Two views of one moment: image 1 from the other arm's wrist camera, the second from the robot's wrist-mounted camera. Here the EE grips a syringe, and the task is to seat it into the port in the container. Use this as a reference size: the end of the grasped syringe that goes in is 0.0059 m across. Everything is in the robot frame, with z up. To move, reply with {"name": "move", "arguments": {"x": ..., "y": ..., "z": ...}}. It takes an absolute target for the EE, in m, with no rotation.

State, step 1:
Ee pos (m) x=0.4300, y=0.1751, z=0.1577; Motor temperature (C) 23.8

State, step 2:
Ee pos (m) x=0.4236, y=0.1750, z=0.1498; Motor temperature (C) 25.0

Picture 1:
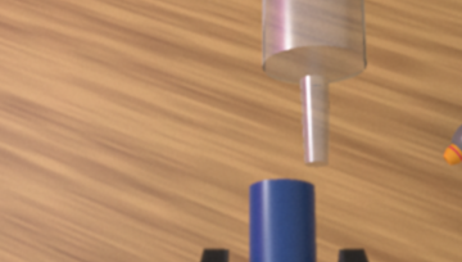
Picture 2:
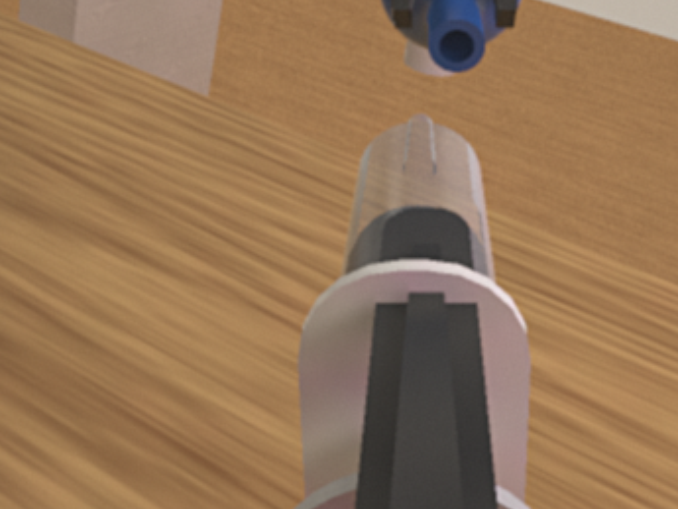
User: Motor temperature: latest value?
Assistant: 25.0 C
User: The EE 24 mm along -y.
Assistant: {"name": "move", "arguments": {"x": 0.4236, "y": 0.1510, "z": 0.1498}}
